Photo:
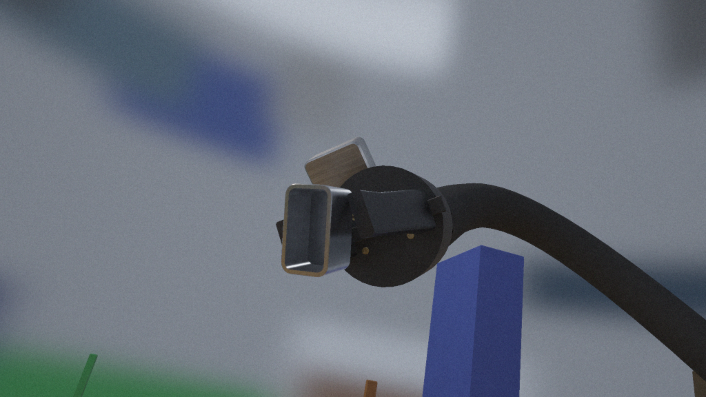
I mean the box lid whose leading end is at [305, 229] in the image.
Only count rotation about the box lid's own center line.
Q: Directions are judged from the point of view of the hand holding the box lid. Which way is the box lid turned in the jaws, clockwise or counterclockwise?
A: counterclockwise
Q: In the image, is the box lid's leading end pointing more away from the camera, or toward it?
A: toward
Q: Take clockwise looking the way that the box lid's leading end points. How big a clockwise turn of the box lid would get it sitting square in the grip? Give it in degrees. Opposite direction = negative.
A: 23
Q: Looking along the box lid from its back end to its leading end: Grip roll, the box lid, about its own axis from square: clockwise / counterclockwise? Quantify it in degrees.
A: counterclockwise, 23°
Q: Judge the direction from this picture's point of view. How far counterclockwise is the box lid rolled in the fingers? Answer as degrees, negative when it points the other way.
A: -23
